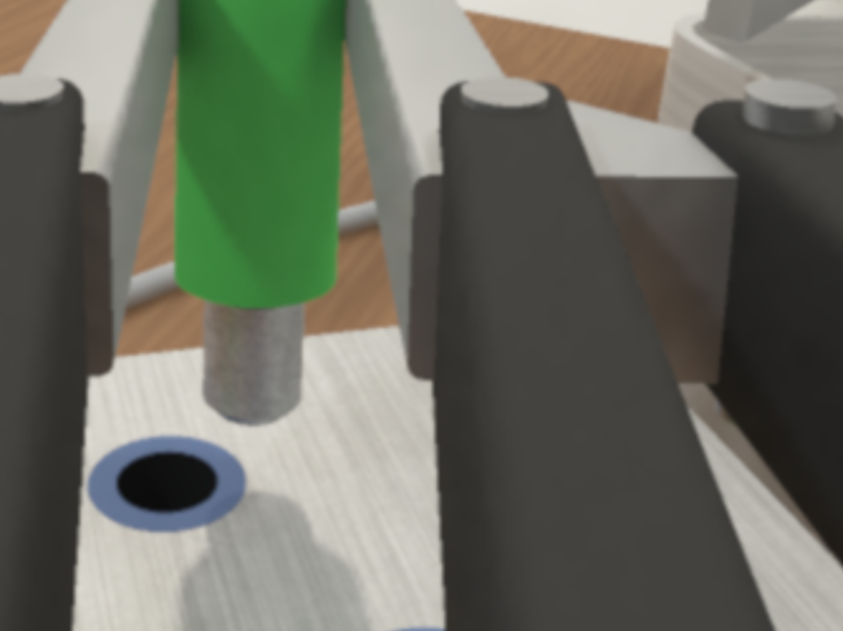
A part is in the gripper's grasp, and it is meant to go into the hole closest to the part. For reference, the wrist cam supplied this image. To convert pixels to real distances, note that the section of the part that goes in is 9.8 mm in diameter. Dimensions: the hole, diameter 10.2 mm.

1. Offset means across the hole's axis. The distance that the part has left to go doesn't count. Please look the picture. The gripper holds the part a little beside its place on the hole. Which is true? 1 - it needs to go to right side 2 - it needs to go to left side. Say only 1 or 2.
2
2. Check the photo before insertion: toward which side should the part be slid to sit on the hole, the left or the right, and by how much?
The left, 8.4 mm
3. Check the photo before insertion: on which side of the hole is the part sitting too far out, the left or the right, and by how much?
The right, 8.4 mm
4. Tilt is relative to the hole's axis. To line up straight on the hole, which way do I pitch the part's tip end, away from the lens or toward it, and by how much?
Away from the lens, 4°
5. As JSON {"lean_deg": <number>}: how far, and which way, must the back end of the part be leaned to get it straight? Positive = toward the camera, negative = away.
{"lean_deg": 4}
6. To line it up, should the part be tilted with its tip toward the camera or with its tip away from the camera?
Tilt it 4° with its tip away from the camera.
